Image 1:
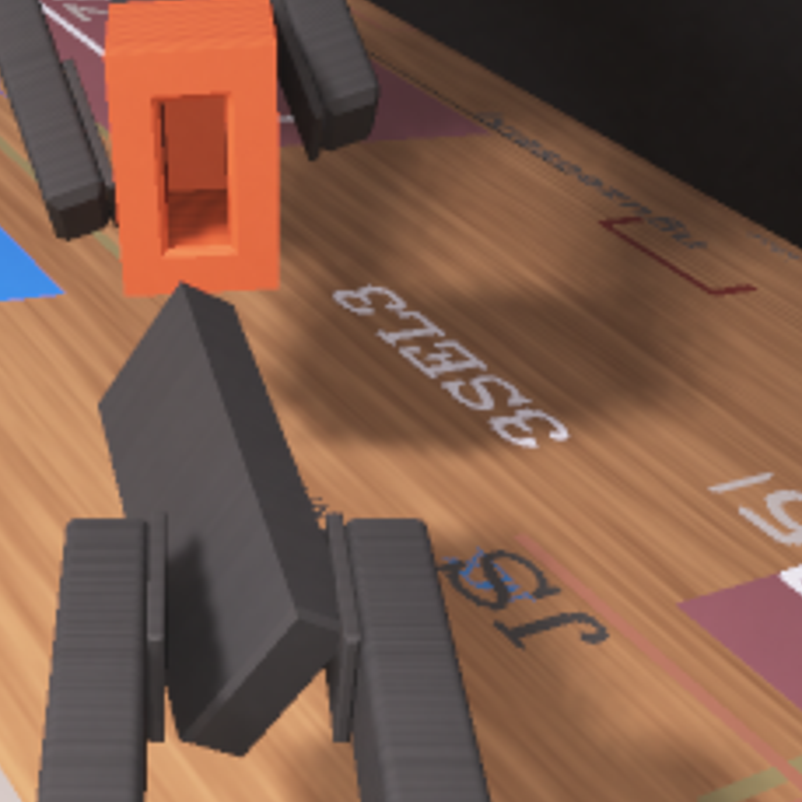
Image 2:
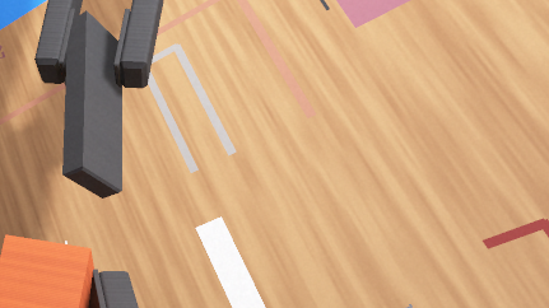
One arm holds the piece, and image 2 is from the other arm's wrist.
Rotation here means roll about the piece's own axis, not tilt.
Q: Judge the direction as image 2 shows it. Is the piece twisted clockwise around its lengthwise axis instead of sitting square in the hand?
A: No
